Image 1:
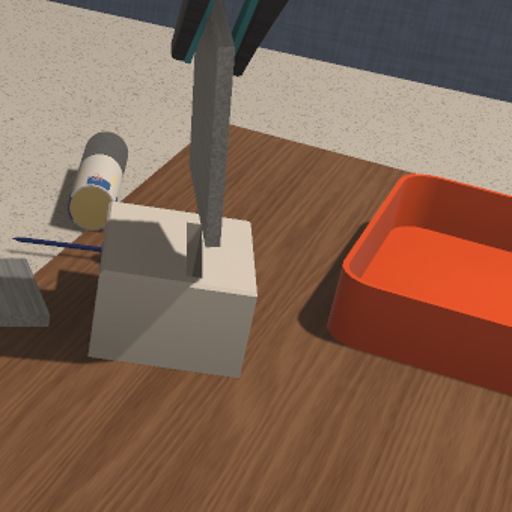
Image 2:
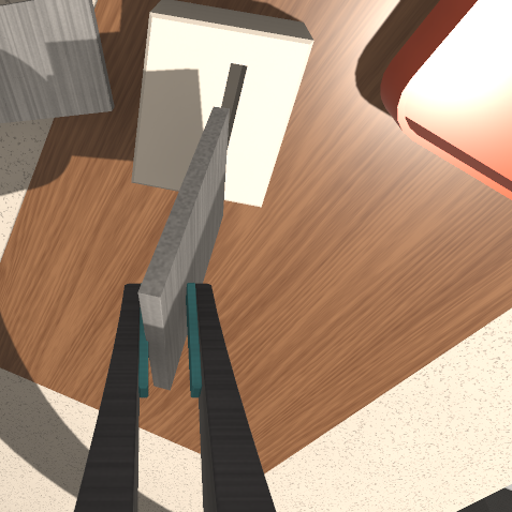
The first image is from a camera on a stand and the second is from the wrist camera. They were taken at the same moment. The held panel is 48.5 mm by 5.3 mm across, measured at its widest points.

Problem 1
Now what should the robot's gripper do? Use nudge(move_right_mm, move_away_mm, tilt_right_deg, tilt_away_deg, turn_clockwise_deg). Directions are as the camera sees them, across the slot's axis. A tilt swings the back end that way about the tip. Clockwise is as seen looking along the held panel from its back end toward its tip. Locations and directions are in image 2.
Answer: nudge(0.7, -6.1, 9, -14, 8)
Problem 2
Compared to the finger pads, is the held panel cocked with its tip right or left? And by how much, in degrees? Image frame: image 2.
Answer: 17 deg right
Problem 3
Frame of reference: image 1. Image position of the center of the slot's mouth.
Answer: (194,249)
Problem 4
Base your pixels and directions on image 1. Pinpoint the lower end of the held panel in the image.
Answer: (204,205)
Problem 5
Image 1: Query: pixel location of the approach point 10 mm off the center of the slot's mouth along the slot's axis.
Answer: (199,224)
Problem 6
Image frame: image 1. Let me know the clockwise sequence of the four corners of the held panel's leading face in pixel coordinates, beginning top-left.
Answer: (189,165), (203,165), (220,247), (205,247)
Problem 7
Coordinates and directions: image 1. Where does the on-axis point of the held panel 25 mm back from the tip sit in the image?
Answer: (207,145)
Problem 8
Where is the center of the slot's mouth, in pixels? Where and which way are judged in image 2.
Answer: (224,130)
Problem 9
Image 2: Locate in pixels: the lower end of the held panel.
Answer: (218,167)
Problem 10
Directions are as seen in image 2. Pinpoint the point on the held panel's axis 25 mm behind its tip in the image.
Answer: (202,214)
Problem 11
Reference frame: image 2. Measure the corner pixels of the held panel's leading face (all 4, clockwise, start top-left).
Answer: (213,106), (229,108), (223,215), (210,213)
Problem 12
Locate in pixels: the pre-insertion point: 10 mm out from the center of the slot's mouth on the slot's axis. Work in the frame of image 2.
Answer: (223,140)
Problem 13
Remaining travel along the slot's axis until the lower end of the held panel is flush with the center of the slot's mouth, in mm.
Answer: 20 mm
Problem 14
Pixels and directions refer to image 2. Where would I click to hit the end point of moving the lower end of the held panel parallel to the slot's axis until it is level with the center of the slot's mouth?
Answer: (220,145)
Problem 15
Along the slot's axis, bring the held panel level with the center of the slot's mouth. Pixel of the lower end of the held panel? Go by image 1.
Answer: (194,256)
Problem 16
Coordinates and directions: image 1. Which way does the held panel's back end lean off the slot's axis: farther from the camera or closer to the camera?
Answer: closer
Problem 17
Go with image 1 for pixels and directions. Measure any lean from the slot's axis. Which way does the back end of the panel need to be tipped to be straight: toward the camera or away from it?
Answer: The back end needs to be tipped away from the camera.
